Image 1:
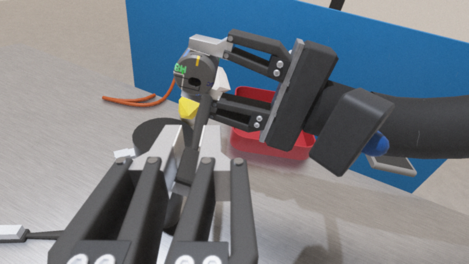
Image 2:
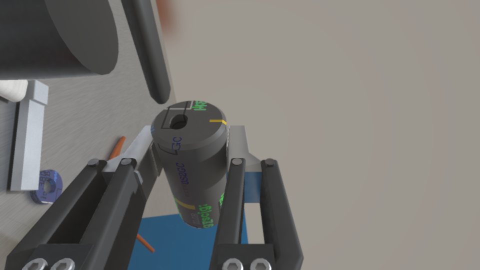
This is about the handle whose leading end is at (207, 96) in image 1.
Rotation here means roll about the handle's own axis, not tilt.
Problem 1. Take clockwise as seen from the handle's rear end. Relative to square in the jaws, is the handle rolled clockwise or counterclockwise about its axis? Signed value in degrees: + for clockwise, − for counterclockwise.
27
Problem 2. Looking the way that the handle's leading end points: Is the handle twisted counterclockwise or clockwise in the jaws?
clockwise
